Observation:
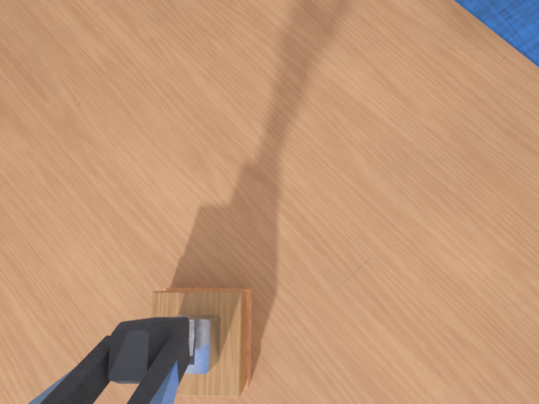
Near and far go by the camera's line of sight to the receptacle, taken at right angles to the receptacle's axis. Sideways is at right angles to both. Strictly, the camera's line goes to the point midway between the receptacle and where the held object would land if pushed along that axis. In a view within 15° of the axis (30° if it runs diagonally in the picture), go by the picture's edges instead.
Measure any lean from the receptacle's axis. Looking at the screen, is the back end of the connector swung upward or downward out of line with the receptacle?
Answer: upward

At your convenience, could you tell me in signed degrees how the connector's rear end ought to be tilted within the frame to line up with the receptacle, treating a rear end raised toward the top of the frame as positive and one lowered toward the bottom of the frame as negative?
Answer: -3°

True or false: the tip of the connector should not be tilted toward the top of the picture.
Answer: False

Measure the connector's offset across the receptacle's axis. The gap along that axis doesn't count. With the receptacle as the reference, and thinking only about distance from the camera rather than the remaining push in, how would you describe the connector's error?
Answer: Closer to the camera than the target

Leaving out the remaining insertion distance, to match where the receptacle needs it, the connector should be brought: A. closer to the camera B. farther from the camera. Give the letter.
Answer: B

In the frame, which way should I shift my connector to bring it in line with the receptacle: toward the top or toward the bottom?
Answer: bottom

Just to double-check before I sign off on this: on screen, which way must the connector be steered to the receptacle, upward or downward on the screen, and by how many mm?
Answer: Downward, 3 mm
